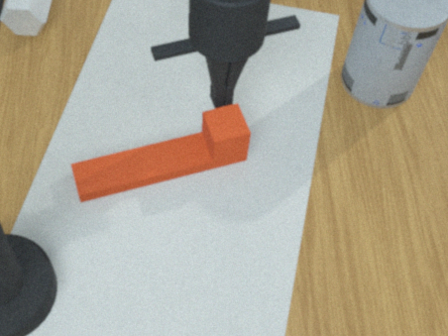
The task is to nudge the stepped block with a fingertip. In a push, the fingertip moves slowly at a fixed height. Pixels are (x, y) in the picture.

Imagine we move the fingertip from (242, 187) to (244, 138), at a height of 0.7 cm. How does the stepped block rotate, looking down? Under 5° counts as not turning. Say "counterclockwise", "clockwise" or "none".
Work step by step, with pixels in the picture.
In the picture, it goes mostly up.
The center of mass is at (181, 152).
The push's line passes right of the center of mass.
Pushing up, right of the center of mass, turns it counterclockwise.
Answer: counterclockwise
